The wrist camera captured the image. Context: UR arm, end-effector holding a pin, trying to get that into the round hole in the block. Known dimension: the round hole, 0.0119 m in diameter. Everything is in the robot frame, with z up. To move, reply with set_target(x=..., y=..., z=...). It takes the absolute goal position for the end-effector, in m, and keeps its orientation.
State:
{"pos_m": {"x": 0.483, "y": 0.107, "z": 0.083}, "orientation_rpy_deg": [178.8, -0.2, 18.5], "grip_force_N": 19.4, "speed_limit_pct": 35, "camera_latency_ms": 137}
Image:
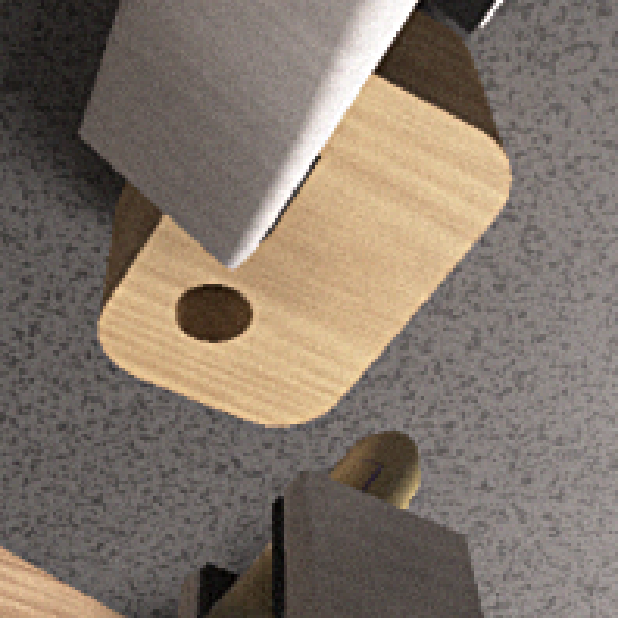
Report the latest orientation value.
[178.8, -0.2, 18.5]

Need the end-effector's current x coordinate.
0.483

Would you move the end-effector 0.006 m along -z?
set_target(x=0.483, y=0.107, z=0.077)
